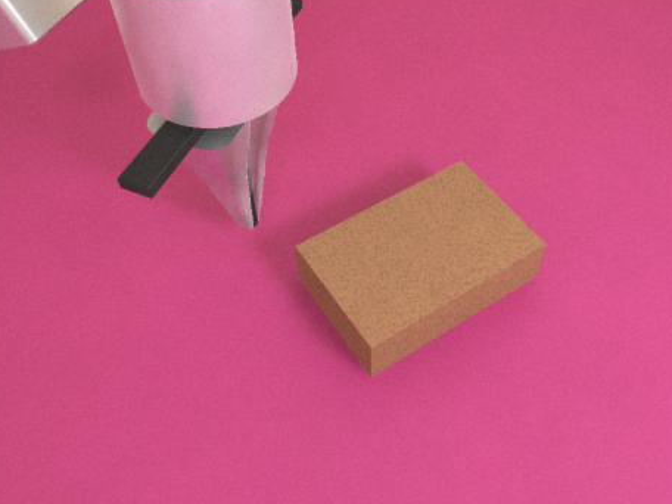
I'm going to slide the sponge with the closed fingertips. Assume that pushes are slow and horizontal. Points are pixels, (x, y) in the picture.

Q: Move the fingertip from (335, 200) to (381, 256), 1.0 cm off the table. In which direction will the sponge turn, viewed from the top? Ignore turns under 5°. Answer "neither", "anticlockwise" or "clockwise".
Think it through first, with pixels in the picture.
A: In the picture, it goes mostly down.
The center of mass is at (419, 262). Projected to the push's height, it's at (418, 266).
The push's line passes left of the center of mass.
Pushing down, left of the center of mass, turns it counterclockwise.
Answer: anticlockwise
